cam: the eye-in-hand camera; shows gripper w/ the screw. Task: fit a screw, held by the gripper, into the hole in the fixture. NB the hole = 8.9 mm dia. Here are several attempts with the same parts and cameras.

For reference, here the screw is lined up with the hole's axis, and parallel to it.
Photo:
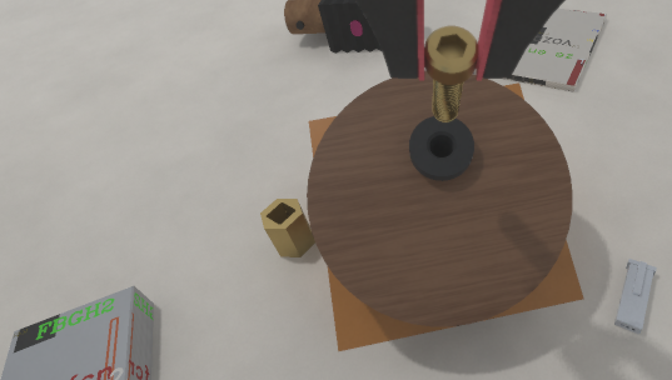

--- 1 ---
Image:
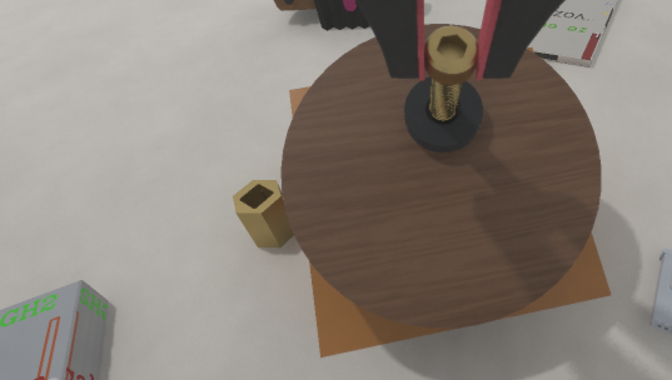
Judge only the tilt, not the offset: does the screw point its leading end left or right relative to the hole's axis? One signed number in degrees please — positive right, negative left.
-2
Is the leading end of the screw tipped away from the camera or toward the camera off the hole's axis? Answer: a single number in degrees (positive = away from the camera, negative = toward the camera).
1
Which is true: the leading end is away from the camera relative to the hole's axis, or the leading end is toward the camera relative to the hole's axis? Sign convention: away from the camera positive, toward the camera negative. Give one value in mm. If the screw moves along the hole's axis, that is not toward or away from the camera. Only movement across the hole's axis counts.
-0.3
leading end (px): (442, 109)

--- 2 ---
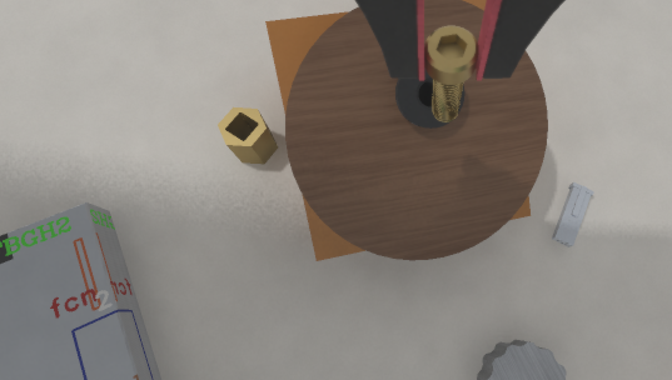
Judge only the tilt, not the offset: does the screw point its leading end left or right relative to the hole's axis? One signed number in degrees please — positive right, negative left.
10
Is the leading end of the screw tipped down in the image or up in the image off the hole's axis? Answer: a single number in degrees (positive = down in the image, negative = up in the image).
27
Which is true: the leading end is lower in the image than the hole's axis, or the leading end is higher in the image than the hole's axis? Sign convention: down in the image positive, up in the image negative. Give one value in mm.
5.3
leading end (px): (445, 110)

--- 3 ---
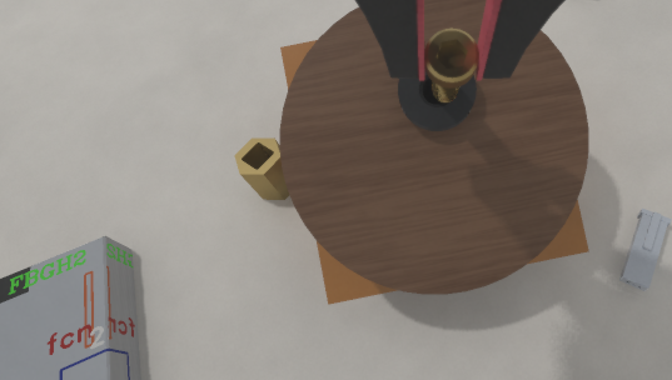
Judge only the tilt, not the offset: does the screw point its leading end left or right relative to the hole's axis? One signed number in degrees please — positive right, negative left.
0
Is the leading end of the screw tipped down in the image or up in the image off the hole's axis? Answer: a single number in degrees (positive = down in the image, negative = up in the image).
0
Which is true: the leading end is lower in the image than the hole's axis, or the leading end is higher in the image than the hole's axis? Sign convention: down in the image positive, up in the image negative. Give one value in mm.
0.3
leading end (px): (445, 90)

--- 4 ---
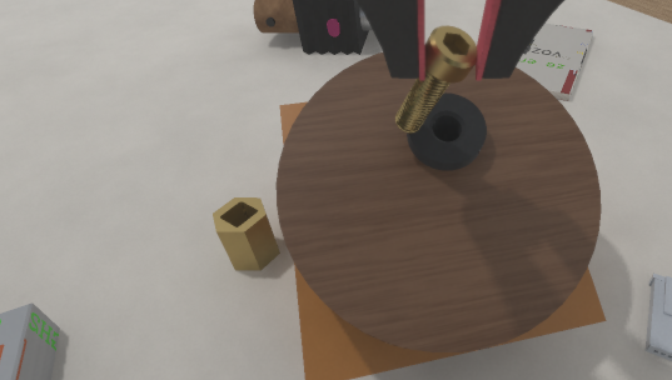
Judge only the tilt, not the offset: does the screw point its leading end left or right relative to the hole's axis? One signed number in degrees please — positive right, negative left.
-15
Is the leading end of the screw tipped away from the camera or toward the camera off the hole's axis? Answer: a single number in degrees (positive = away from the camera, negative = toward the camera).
-9
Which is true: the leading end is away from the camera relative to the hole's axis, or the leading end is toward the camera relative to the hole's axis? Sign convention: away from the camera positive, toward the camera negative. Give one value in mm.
-2.6
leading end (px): (407, 122)

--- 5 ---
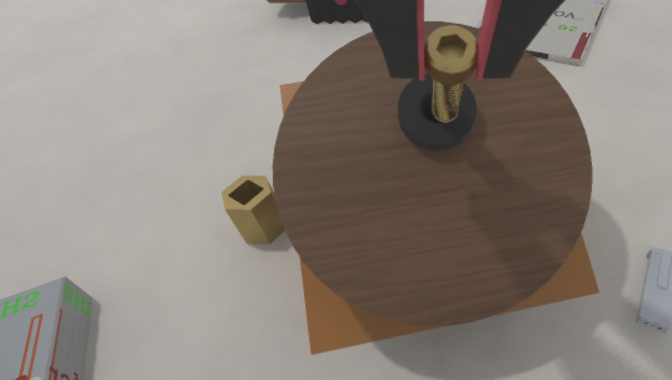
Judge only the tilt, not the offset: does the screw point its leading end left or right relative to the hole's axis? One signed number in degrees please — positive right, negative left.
2
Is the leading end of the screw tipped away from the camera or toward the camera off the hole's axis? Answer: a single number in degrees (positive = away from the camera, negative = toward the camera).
0
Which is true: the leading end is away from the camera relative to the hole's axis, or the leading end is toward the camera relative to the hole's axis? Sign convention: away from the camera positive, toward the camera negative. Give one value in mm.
-1.0
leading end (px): (445, 110)

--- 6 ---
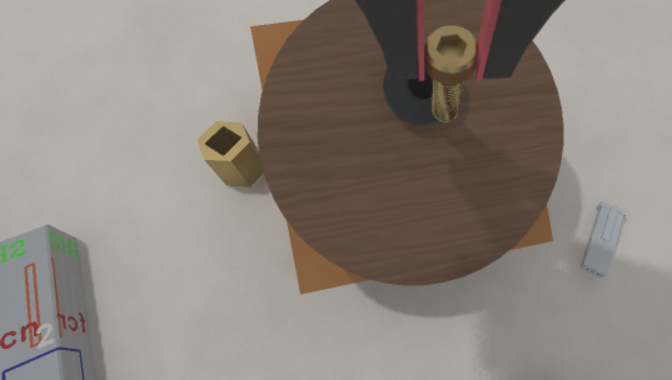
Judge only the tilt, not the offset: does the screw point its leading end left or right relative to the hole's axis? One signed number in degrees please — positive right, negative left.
7
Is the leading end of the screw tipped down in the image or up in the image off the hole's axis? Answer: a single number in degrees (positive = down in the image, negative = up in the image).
17
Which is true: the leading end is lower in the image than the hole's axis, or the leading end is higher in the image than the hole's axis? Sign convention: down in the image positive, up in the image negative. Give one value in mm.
8.4
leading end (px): (445, 110)

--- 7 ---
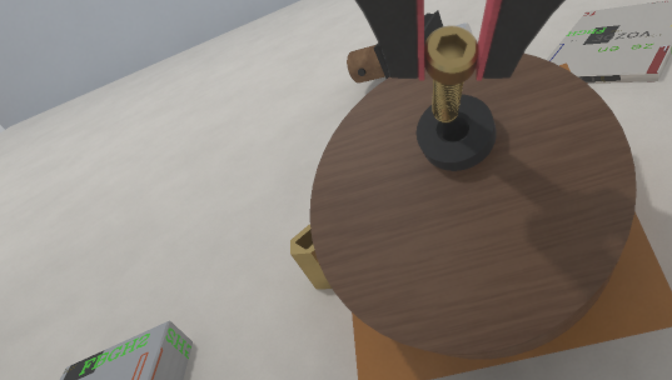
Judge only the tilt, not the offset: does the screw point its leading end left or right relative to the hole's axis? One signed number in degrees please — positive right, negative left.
-12
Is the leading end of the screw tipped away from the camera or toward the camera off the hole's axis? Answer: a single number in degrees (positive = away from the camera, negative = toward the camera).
14
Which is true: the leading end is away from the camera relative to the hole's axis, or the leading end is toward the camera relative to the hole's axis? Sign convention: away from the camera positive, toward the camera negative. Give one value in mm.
4.5
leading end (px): (445, 110)
